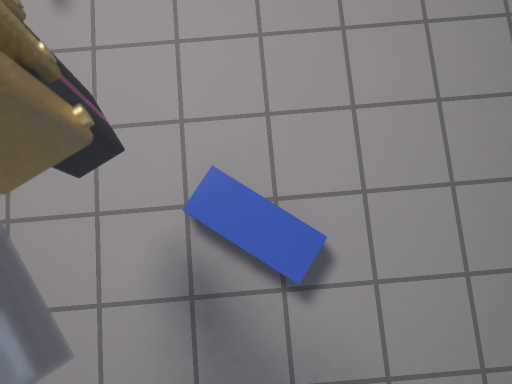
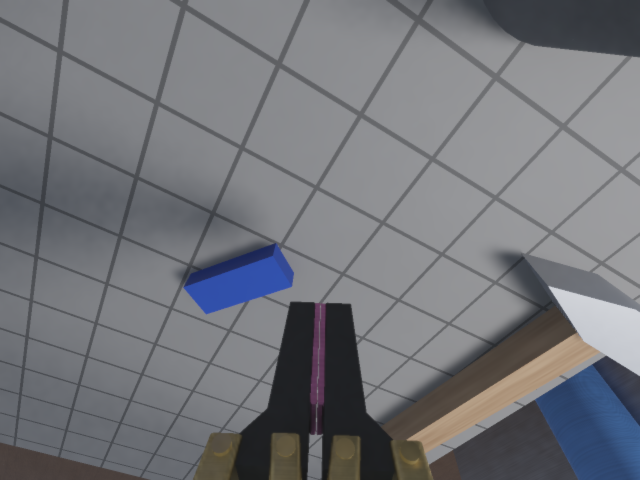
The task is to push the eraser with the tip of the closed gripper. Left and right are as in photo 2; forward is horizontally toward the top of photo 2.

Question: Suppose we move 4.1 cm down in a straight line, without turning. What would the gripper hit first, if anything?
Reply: Nothing
